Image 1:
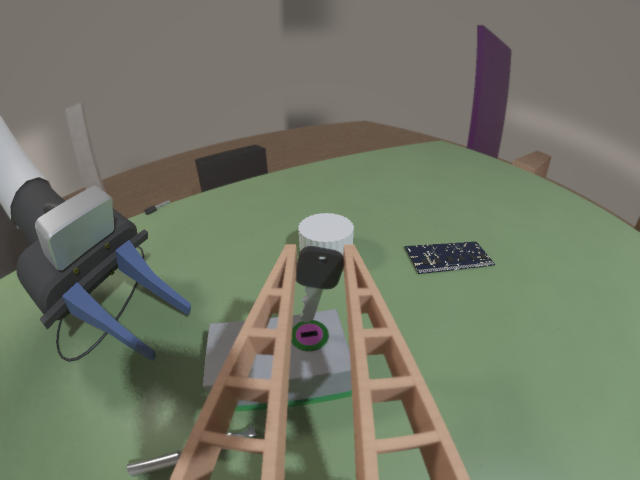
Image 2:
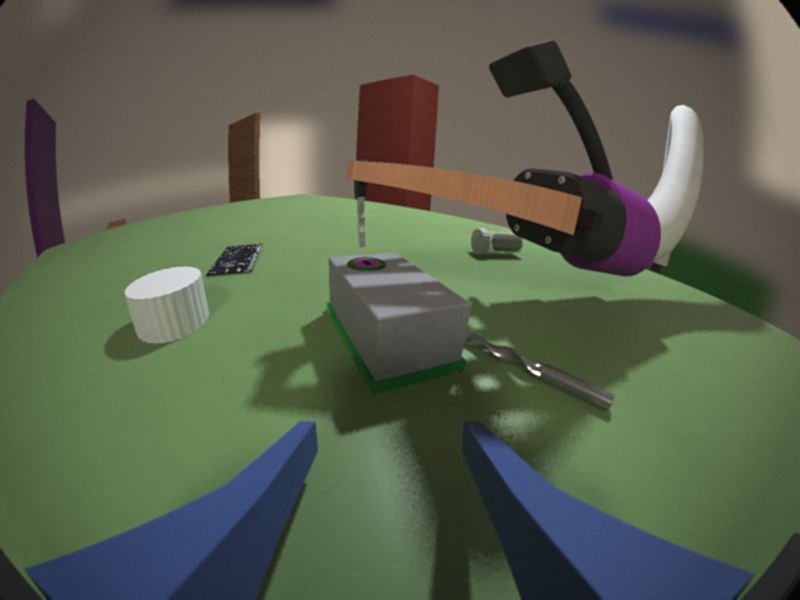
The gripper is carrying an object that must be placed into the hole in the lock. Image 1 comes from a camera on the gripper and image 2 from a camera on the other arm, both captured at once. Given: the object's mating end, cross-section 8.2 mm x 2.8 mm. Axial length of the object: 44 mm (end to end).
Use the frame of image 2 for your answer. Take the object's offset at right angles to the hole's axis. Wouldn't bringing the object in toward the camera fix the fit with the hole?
No
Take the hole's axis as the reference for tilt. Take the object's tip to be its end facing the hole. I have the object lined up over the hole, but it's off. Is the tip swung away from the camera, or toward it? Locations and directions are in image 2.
Toward the camera.
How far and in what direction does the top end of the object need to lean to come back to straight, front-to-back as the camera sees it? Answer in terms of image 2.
13° toward the camera
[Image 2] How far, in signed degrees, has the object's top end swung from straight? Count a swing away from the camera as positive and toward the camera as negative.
+13°
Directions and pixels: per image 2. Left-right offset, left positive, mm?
2.4 mm
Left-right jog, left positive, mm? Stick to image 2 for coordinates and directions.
-2.4 mm
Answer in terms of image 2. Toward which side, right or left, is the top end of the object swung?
left
